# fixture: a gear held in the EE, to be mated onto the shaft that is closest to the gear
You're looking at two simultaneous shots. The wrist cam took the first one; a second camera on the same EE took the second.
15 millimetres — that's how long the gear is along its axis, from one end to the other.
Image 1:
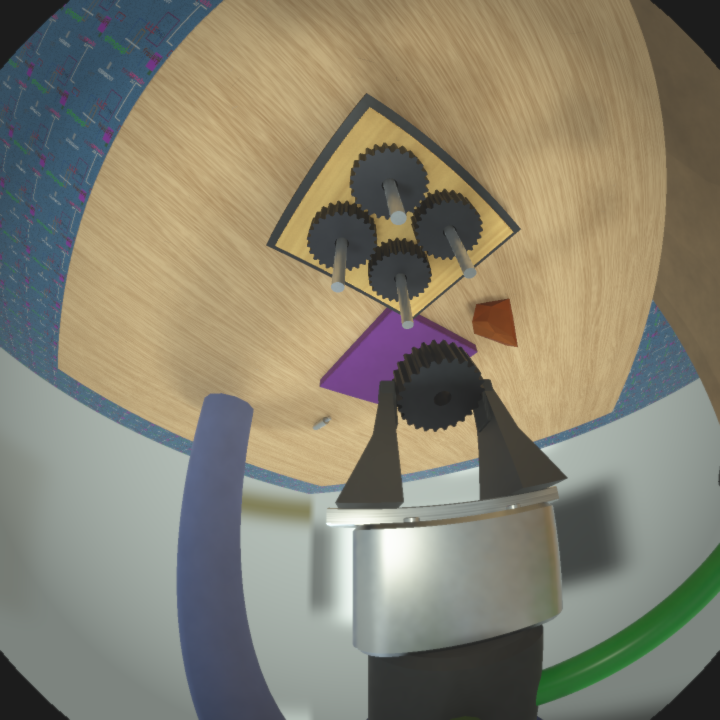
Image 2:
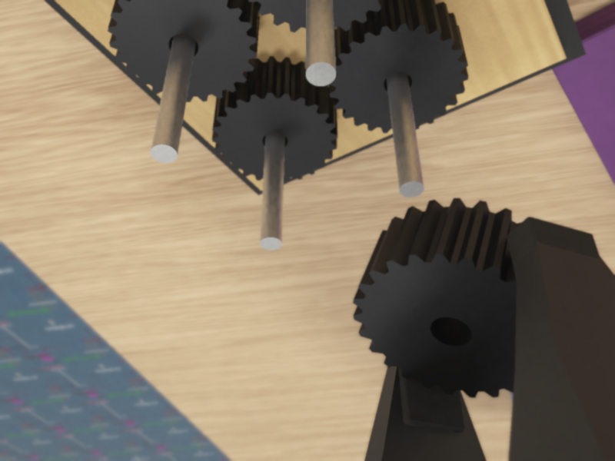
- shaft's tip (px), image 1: (407, 324)
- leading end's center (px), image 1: (432, 377)
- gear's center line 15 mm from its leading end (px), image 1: (442, 397)
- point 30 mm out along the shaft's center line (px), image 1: (415, 377)
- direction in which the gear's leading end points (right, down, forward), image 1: [-0.05, -0.50, 0.86]
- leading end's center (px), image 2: (465, 273)
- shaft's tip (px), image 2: (411, 189)
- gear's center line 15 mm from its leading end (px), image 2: (451, 330)
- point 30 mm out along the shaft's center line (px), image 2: (426, 303)
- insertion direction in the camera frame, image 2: [0.00, -0.80, 0.59]
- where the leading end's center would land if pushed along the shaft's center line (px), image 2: (447, 169)
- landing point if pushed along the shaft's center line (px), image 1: (424, 330)
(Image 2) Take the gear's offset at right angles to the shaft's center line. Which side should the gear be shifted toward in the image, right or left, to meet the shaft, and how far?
Left, 8 mm
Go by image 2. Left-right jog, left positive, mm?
8 mm
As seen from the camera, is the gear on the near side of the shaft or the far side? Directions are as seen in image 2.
near
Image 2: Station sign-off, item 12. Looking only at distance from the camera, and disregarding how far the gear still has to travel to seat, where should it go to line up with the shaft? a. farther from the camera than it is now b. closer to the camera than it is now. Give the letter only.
a
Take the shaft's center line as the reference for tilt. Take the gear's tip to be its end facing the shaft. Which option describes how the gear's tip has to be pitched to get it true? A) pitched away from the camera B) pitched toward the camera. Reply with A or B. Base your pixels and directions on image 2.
B
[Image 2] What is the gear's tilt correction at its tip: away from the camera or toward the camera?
The tip needs 16° toward the camera.
